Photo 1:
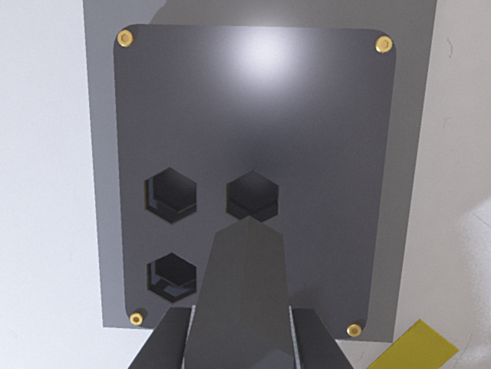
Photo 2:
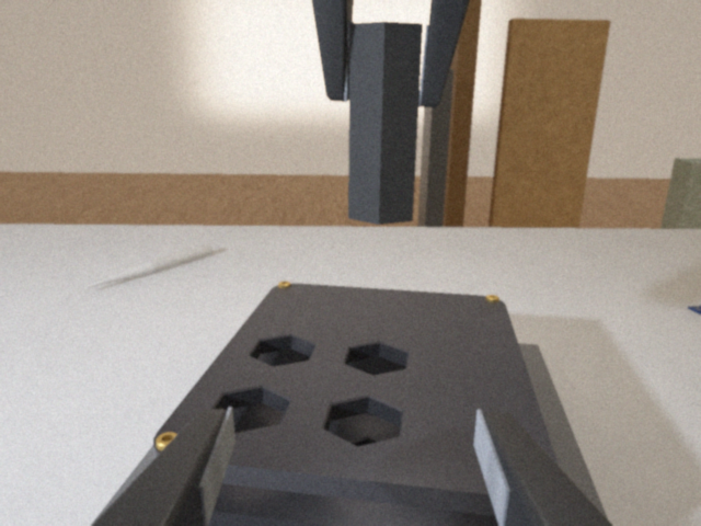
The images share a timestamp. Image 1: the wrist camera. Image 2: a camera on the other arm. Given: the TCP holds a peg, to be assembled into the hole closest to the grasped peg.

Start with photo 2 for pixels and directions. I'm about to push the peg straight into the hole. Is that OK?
Yes. It's lined up and straight, so push it straight in.
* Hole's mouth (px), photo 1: (252, 199)
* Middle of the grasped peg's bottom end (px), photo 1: (248, 251)
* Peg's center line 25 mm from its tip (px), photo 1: (245, 292)
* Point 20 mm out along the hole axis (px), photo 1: (251, 216)
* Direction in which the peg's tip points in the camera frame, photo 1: [0.06, -0.28, 0.96]
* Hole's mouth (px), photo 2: (376, 357)
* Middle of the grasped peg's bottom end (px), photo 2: (381, 215)
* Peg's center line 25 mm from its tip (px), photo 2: (383, 139)
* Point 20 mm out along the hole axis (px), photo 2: (378, 306)
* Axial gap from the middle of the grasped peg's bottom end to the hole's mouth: 53 mm
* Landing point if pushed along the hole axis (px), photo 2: (376, 357)
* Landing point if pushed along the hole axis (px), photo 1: (252, 199)
